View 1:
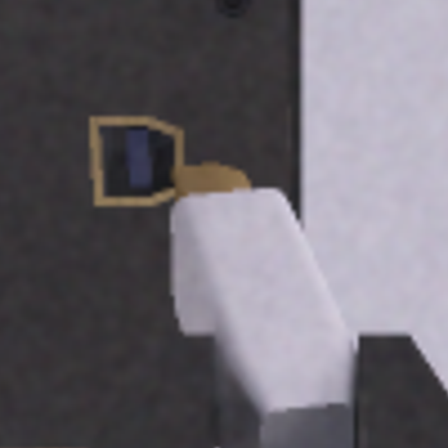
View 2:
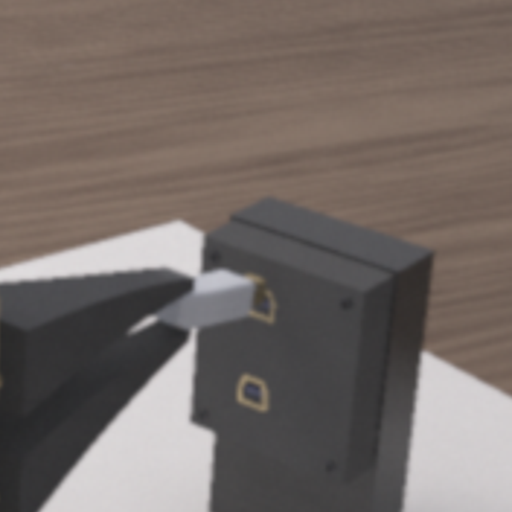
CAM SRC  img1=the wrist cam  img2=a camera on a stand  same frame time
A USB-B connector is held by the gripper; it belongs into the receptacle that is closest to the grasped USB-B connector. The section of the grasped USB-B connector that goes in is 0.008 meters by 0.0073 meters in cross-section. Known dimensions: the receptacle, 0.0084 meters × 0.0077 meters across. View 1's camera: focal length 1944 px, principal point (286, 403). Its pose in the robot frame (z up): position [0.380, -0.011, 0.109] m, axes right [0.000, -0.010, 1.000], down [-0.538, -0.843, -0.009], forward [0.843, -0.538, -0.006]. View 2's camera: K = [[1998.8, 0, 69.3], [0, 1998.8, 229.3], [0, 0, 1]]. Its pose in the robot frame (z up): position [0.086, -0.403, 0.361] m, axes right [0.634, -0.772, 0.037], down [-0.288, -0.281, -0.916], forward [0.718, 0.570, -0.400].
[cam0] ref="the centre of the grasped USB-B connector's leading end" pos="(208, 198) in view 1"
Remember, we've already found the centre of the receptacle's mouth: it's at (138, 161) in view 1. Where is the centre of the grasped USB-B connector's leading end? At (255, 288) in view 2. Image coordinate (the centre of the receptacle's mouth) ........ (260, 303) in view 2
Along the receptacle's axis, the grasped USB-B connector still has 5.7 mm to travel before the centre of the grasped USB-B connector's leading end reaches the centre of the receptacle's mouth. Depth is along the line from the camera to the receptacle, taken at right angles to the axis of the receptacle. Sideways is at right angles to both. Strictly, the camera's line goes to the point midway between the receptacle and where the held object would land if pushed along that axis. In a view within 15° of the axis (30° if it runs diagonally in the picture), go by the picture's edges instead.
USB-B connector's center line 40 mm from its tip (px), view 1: (287, 401)
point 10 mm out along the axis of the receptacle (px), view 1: (131, 204)
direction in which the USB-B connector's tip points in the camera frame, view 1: [-0.20, -0.52, 0.83]
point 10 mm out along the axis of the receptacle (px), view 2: (242, 313)
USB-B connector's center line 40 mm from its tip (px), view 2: (182, 304)
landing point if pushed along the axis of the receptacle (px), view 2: (266, 282)
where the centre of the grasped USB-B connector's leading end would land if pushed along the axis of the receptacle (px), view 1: (210, 174)
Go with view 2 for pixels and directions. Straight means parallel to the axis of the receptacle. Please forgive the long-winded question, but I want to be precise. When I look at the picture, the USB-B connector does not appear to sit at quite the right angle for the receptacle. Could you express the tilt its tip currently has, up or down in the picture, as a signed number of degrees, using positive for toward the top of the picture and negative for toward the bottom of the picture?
-8.8°
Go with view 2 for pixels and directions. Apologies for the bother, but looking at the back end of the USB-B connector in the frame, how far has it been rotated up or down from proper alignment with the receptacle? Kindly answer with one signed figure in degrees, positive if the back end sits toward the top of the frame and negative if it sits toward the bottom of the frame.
+8.8°
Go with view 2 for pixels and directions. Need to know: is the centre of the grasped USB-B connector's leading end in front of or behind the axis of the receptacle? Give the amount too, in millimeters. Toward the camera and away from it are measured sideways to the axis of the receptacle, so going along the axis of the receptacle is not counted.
in front, 6 mm
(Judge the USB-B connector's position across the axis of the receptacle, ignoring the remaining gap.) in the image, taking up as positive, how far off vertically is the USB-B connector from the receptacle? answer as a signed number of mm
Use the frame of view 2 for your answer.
+5 mm
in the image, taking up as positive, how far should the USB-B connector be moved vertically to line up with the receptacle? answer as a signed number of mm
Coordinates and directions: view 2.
-5 mm
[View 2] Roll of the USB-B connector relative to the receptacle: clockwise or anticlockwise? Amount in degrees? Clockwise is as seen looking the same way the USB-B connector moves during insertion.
clockwise, 0.6°
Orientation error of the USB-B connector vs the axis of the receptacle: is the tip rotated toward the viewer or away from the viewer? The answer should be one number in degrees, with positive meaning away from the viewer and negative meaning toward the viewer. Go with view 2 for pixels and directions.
7.7
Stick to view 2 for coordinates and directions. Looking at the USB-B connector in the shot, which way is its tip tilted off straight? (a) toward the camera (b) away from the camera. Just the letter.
b
